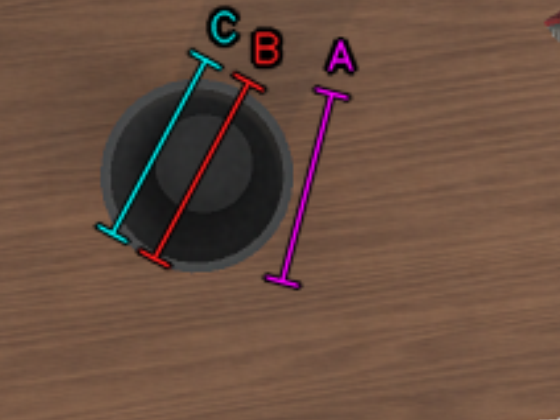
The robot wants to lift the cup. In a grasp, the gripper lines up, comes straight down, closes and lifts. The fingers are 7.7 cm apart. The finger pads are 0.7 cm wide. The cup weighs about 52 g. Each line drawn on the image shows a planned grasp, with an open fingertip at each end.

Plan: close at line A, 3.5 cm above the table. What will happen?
It slips out as the fingers close.
